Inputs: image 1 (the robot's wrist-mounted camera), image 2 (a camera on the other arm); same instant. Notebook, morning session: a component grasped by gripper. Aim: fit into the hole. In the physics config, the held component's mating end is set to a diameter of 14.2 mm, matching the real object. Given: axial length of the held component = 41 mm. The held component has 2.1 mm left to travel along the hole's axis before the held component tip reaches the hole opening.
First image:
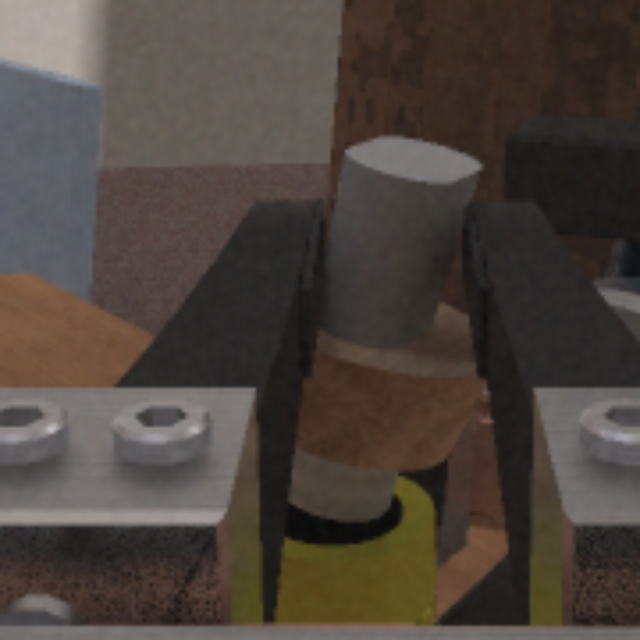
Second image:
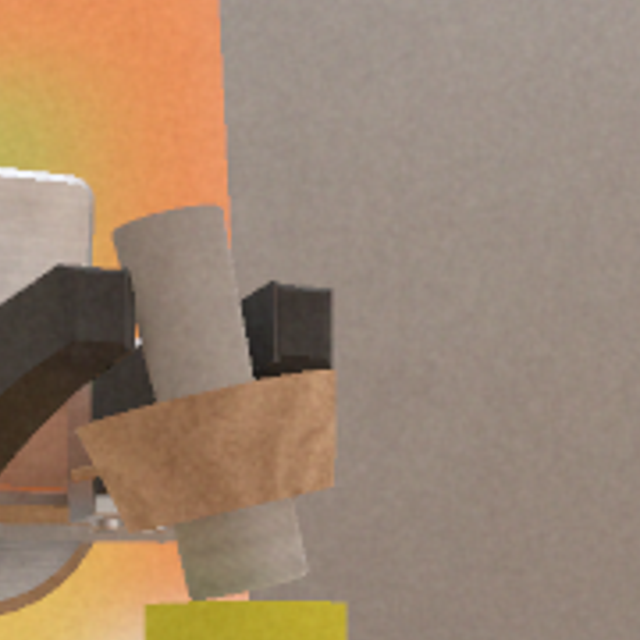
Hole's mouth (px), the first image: (334, 510)
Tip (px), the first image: (330, 492)
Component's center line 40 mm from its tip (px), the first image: (412, 170)
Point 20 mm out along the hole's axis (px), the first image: (331, 352)
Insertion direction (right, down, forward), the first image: [0.01, 0.96, 0.26]
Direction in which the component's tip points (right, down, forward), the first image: [-0.23, 0.95, 0.23]
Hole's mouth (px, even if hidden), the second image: (245, 605)
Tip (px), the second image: (249, 587)
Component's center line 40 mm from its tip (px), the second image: (170, 242)
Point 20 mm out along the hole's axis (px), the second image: (243, 433)
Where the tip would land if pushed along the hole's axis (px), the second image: (249, 605)
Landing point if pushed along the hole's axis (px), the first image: (331, 508)
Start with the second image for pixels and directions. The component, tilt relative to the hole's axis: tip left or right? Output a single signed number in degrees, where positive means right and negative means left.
12
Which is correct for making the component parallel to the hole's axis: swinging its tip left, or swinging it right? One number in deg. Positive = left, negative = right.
12
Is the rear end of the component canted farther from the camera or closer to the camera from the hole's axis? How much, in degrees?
Closer, 7 degrees
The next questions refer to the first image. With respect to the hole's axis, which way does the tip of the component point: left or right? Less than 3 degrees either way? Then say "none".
Left
